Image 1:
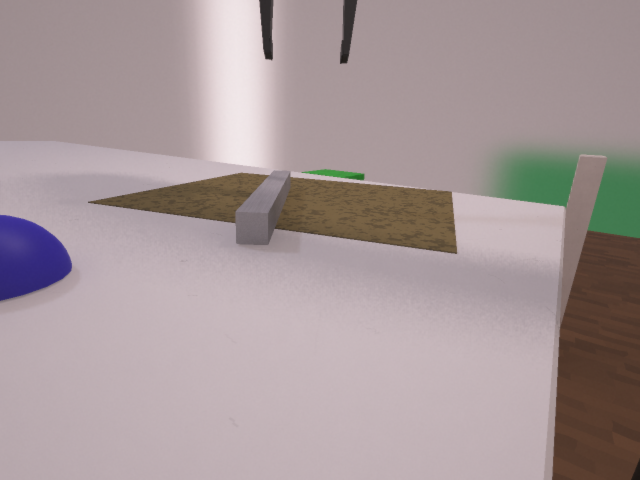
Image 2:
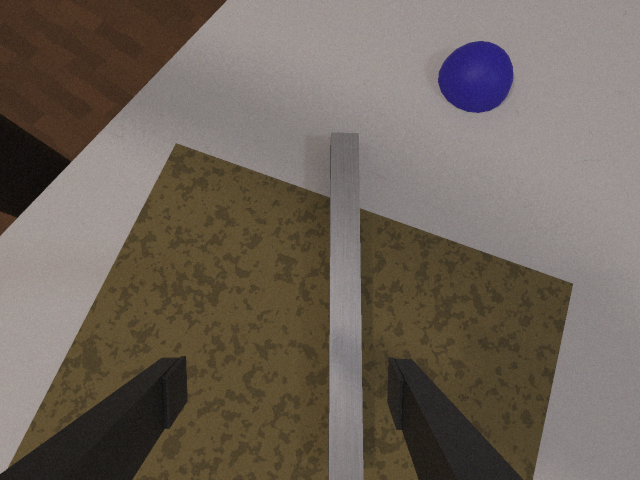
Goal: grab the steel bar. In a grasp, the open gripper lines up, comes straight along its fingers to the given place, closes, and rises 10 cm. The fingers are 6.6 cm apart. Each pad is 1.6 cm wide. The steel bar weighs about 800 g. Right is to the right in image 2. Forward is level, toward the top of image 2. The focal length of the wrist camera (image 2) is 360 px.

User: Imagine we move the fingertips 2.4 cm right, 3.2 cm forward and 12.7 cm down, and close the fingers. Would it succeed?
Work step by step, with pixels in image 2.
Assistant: Open fingertips: (290, 304) and (385, 305)
Their height above the table: 1.1 cm
Way in: clear.
The fingers overlap it by 1.4 cm from their tips.
Width at the pads: 2.0 cm
Once gripped, the pads press on it head-on.
Weight: about 800 g
Center of mass: (344, 288)
The pads can hold that.
Answer: Yes

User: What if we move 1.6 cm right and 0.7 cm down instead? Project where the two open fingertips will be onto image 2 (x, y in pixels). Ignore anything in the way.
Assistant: (239, 375) and (428, 376)

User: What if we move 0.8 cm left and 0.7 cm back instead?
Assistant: (159, 400) and (362, 401)

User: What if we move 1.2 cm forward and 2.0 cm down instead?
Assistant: (207, 338) and (376, 339)

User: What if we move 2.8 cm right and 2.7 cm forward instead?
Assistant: (275, 297) and (465, 298)
